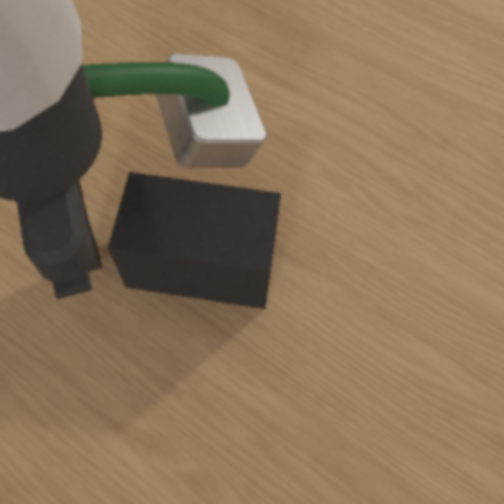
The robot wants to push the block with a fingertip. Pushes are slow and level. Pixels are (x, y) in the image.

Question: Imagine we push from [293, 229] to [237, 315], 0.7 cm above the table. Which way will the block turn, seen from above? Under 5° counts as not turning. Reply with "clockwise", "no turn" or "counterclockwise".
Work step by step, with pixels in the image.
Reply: In the image, it goes mostly down.
The center of mass is at [199, 242]. Projected to the push's height, it's at [201, 258].
The push's line passes right of the center of mass.
Pushing down, right of the center of mass, turns it clockwise.
Answer: clockwise
